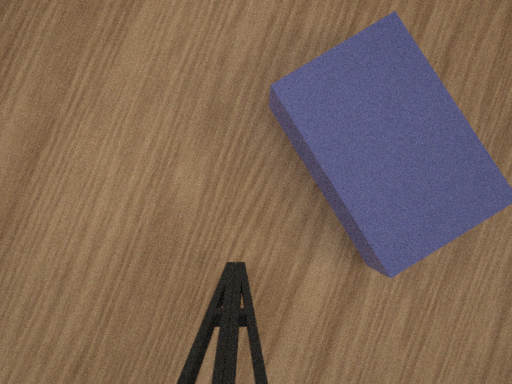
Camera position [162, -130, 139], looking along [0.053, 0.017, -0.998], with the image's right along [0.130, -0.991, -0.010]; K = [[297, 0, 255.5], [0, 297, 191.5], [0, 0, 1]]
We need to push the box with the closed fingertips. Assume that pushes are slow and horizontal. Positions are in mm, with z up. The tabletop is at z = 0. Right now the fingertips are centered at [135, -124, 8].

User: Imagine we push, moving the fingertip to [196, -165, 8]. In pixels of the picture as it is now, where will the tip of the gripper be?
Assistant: [346, 142]

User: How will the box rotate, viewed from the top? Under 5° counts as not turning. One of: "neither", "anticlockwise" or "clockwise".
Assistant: clockwise
